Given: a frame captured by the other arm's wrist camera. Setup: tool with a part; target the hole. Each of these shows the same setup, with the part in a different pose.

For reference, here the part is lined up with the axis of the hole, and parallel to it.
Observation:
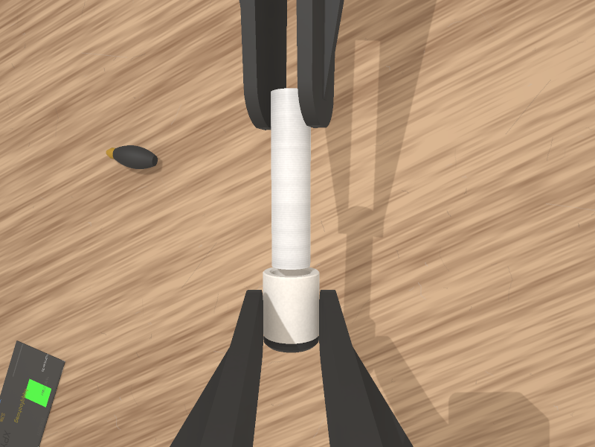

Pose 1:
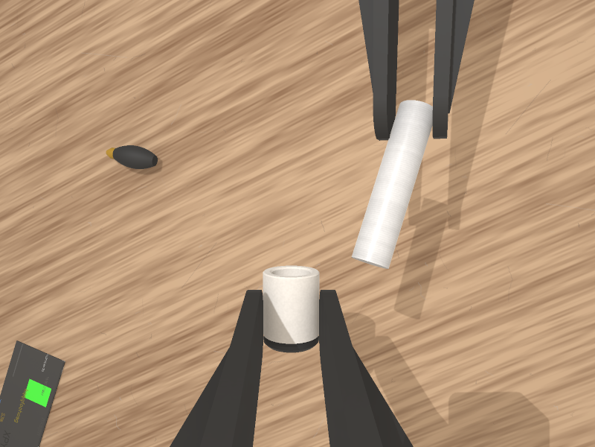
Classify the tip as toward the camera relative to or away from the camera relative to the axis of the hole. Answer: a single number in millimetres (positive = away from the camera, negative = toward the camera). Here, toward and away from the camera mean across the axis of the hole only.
+3.3
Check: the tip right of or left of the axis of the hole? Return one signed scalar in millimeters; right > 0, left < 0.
+25.9
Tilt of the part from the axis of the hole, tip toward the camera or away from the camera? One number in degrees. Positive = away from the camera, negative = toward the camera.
-13.2
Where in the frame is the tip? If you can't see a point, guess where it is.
(369, 263)
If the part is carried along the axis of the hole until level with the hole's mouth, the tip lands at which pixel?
(369, 270)

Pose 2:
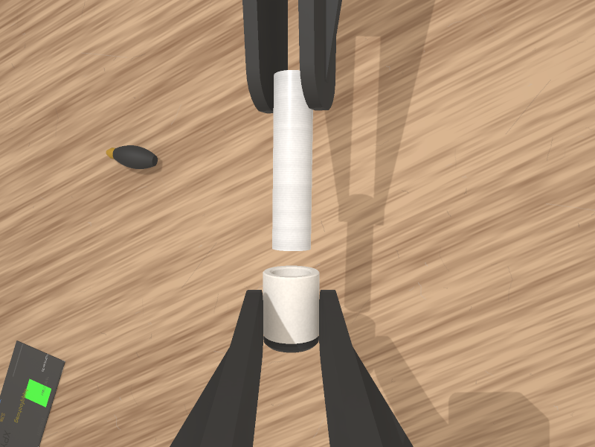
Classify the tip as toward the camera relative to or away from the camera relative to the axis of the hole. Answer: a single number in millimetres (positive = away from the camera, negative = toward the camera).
0.0
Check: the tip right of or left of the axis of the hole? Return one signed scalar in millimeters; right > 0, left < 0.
+0.1
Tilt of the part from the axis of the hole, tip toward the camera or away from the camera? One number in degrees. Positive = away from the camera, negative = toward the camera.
-2.2
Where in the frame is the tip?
(291, 248)
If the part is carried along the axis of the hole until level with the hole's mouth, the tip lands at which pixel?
(291, 271)

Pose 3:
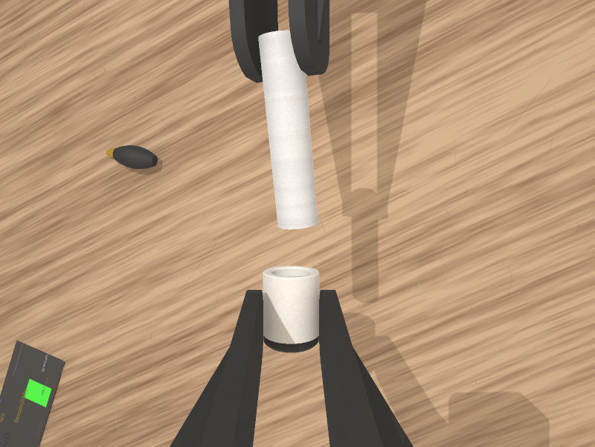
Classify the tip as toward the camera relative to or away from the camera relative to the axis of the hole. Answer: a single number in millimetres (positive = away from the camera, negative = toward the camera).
-4.8
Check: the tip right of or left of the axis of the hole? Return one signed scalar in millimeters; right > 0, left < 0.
+2.2
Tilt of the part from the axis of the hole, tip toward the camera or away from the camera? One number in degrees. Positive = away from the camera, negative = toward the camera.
+6.4
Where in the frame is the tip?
(298, 224)
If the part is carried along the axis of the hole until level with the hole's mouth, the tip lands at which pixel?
(297, 274)

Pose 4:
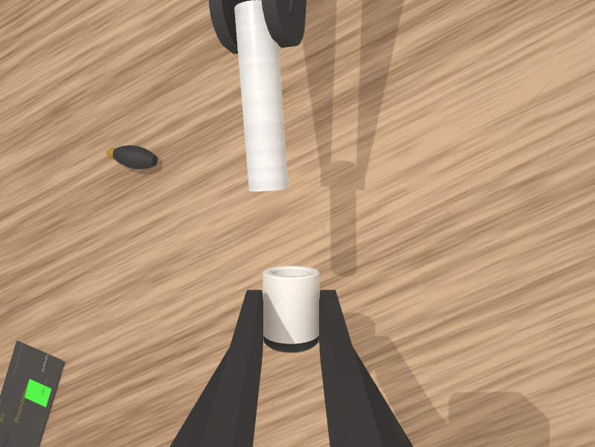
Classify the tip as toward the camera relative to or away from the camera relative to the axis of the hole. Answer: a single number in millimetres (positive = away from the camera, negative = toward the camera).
+1.2
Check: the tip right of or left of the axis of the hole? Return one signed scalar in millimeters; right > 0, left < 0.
-7.2
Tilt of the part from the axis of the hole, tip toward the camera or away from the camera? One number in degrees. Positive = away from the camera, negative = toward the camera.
+2.2
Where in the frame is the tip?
(268, 189)
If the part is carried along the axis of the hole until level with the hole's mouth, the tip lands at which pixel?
(269, 270)

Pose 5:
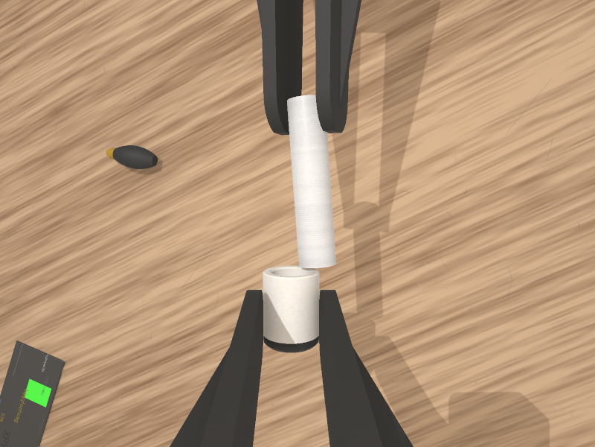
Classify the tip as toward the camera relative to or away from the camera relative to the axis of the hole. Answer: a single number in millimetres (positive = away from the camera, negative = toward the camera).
+5.4
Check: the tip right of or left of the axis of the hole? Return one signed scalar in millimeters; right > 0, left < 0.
+8.9
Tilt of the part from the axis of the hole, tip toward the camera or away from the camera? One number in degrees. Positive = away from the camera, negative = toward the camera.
-1.5
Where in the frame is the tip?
(317, 264)
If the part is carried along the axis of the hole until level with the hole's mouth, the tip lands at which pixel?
(317, 267)

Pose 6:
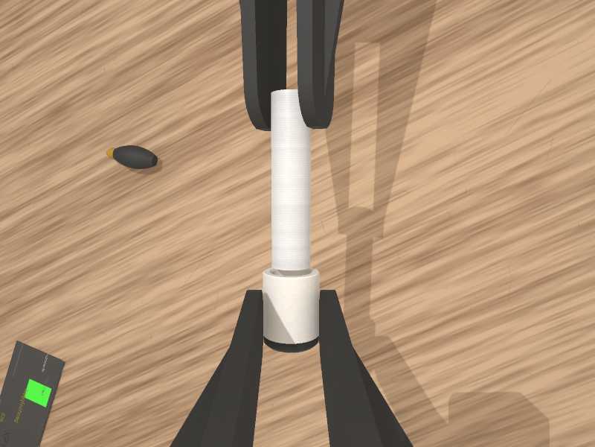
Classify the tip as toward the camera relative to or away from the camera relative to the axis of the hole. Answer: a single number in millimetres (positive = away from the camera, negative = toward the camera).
-0.1
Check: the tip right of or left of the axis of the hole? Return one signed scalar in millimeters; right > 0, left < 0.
0.0
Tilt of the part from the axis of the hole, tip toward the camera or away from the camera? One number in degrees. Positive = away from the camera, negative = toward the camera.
-0.3
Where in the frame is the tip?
(291, 266)
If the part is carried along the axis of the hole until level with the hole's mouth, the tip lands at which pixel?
(291, 271)

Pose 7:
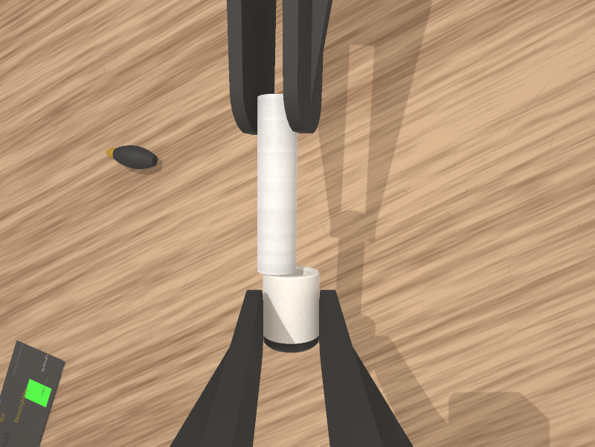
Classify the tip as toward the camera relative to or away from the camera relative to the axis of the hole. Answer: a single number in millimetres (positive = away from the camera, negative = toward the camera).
-0.1
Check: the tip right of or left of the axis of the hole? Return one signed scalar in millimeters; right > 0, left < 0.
-4.8
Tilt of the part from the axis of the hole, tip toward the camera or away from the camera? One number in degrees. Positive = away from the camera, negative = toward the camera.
+0.2
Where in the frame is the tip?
(276, 270)
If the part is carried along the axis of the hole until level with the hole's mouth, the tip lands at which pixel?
(276, 271)
